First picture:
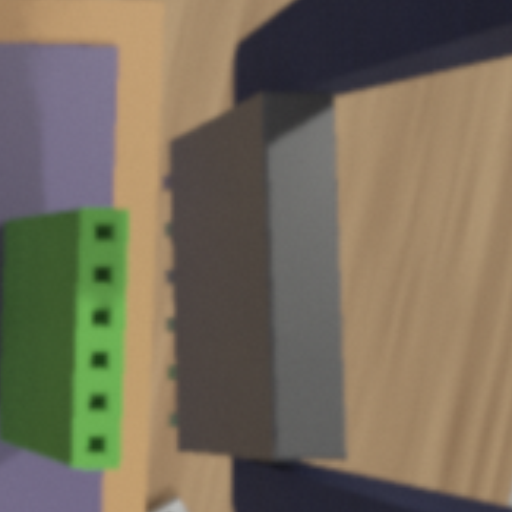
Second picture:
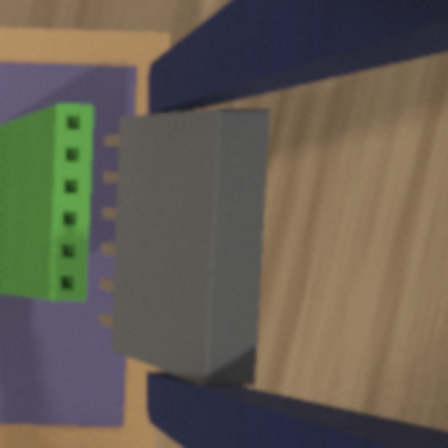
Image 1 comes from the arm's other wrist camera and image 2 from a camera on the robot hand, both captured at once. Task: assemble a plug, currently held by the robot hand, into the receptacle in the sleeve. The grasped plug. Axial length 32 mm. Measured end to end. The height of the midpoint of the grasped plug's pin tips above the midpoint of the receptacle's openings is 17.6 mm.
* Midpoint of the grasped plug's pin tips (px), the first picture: x=173, y=301
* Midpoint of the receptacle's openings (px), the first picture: x=100, y=338
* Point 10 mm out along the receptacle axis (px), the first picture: x=132, y=341
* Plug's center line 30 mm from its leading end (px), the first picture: x=294, y=276
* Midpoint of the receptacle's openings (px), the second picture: x=71, y=202
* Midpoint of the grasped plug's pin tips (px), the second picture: x=107, y=230
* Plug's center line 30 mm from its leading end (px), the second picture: x=227, y=247
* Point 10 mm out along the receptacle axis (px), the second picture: x=96, y=200
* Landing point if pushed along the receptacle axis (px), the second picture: x=62, y=231
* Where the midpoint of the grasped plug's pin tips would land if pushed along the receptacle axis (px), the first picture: x=113, y=299
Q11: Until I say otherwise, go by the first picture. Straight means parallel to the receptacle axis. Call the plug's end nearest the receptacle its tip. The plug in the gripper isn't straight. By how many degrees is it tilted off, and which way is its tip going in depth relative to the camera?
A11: 4°, tip away from the camera
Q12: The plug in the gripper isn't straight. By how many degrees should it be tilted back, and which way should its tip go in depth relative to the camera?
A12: 4°, tip toward the camera
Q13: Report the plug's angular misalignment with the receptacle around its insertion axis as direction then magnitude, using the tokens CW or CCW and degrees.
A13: CCW 2
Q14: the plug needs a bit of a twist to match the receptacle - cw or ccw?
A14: cw
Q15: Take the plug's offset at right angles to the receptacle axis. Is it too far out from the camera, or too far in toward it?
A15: Too far out from the camera, 1.2 mm.
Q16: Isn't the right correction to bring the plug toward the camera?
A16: Yes
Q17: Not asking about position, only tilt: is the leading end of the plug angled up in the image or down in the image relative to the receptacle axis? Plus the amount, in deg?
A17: Down, 4°
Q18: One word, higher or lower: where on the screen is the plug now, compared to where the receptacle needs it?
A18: higher
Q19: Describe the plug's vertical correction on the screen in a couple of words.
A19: Move it down
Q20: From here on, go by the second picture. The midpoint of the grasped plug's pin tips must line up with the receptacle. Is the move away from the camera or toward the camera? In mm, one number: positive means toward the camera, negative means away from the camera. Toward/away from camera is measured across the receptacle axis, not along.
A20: -1.8
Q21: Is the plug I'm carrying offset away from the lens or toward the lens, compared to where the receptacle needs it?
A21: It's offset toward the lens.
